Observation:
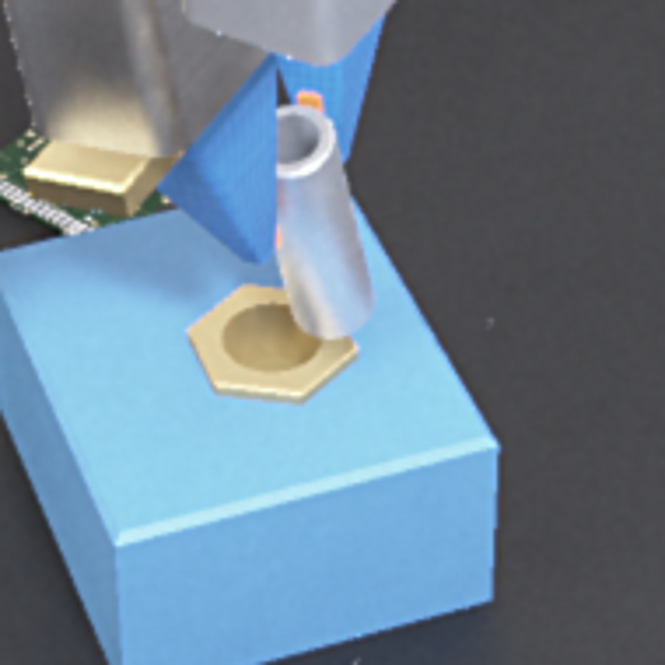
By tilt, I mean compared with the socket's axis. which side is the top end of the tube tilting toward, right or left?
left
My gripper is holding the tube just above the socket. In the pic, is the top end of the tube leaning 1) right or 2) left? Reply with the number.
2
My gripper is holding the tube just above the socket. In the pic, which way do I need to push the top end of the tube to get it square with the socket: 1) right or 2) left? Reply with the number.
1
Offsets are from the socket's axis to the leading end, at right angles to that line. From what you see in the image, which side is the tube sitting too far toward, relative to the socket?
The right
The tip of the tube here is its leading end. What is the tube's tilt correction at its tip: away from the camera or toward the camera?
The tip needs 13° toward the camera.
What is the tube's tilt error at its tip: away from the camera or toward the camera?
The tip is off by 13° away from the camera.
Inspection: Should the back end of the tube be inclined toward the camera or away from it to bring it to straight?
The back end should be inclined 13° away from the camera.
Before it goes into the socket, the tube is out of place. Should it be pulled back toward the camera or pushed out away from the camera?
Pulled back
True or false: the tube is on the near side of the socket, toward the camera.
False
